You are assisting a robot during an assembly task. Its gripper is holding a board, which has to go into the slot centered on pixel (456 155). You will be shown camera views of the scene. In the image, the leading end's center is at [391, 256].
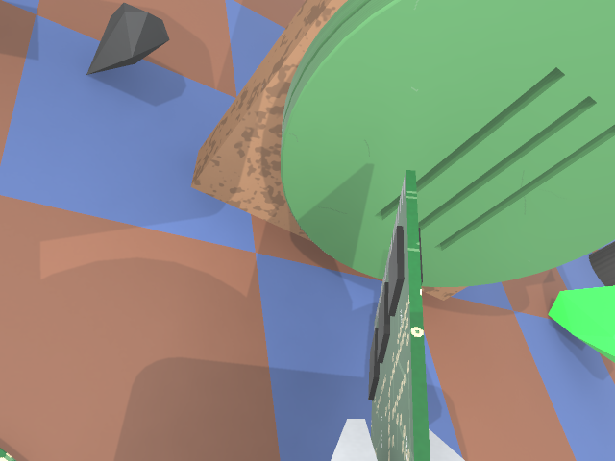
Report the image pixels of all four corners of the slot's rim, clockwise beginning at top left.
[373, 216], [556, 67], [565, 74], [382, 220]

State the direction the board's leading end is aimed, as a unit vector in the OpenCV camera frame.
[0.12, -0.70, 0.70]

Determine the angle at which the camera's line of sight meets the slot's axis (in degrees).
44

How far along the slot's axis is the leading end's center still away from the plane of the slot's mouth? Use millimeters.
12.6 mm

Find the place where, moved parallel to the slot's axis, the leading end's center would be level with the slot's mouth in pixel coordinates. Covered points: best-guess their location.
[385, 209]

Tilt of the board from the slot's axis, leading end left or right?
Right

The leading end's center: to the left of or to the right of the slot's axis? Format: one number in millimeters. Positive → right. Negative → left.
-15.6

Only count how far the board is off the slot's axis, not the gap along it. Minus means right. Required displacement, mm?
-15.6 mm

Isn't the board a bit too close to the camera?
No

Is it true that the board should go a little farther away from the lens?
No

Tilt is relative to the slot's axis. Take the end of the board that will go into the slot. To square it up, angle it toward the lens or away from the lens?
Toward the lens

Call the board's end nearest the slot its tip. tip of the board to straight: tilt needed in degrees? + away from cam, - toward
-7°

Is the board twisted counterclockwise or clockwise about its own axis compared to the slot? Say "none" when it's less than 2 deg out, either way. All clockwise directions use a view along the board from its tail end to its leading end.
Counterclockwise

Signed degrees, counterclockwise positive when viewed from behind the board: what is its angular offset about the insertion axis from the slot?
+34

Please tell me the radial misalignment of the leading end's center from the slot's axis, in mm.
19.0
